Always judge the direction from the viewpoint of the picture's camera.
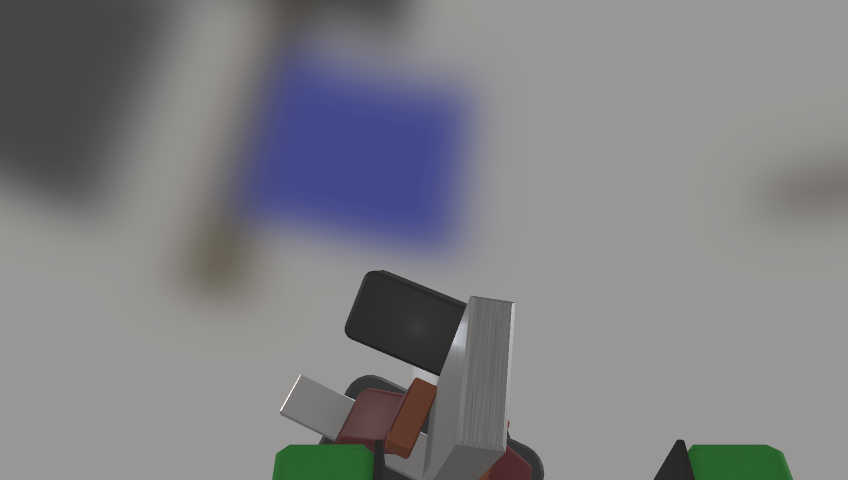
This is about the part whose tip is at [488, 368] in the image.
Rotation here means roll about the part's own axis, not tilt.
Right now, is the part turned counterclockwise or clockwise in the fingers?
counterclockwise
